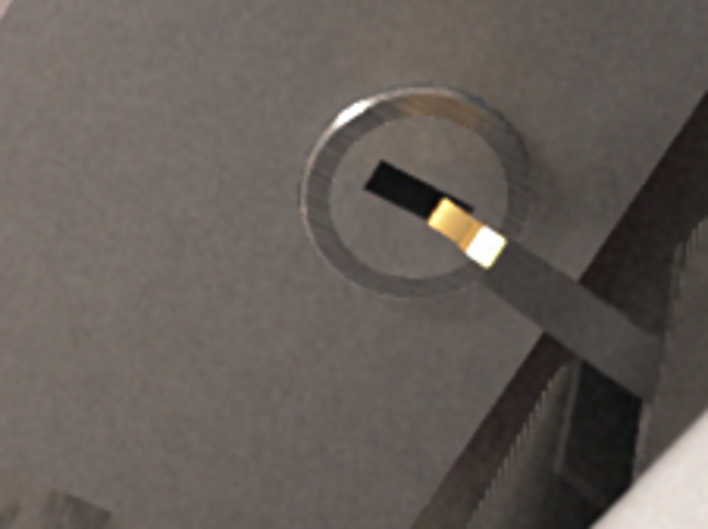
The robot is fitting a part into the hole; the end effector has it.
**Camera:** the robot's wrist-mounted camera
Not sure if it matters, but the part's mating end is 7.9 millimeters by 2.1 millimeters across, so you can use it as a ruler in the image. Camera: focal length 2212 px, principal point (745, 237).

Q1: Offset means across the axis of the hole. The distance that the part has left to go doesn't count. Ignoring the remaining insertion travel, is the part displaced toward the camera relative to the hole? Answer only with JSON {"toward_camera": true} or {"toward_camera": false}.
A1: {"toward_camera": true}

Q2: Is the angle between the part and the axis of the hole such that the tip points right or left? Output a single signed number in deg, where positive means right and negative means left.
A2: -17

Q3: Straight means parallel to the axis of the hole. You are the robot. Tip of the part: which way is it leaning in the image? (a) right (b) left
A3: b

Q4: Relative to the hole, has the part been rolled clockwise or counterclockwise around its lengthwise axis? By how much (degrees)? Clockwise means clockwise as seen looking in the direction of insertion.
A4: clockwise, 7 deg

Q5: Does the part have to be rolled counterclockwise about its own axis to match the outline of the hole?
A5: yes

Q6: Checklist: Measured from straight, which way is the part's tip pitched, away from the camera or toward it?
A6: The tip is pitched 3° away from the camera.

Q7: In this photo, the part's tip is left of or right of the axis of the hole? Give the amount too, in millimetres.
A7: right, 1.7 mm

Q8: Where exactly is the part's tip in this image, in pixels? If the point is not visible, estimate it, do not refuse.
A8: (447, 217)

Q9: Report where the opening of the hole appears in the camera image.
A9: (419, 198)

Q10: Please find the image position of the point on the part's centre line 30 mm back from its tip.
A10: (626, 345)

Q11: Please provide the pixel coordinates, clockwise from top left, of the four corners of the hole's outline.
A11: (381, 159), (475, 207), (456, 236), (362, 188)

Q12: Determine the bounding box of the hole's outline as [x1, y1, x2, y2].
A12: [362, 159, 475, 236]

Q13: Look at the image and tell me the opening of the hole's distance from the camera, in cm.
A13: 17.5 cm

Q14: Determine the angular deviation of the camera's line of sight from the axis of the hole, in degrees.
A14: 24 deg

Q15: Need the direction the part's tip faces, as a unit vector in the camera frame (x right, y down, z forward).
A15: [-0.49, -0.28, 0.82]

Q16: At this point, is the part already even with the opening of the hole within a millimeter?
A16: no

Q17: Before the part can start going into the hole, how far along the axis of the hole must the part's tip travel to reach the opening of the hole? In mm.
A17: 7.4 mm

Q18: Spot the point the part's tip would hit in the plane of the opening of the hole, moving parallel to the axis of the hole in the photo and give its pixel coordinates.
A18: (437, 178)

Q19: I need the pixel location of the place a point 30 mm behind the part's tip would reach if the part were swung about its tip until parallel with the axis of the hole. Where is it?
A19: (499, 412)
